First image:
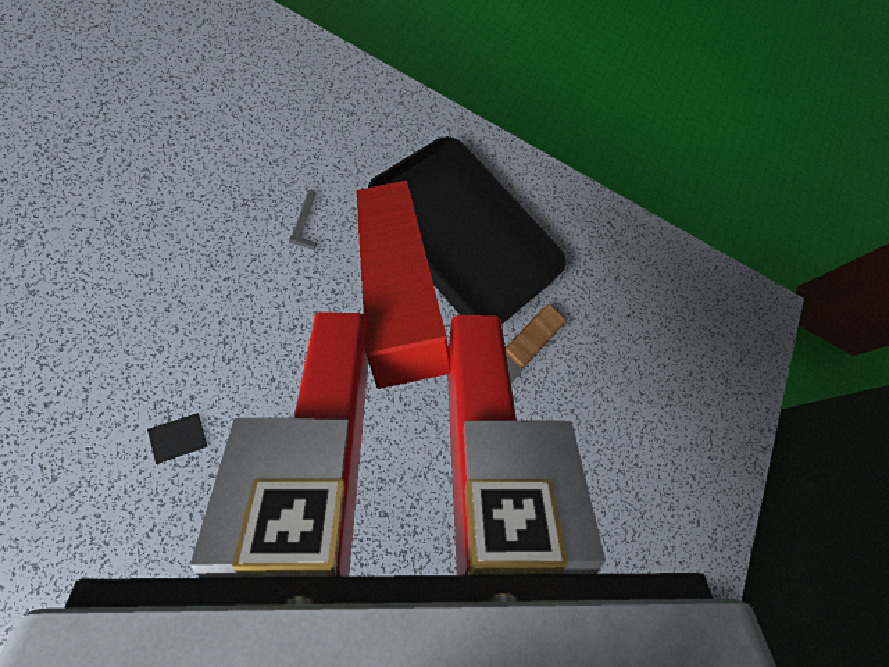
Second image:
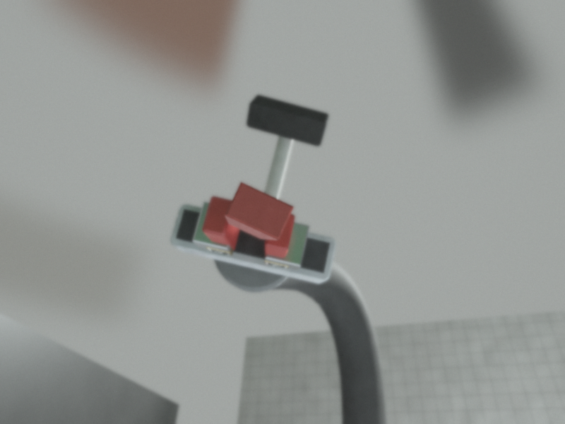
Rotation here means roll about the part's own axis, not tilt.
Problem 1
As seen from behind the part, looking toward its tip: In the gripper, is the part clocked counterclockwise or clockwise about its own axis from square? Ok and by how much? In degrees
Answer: counterclockwise, 12°
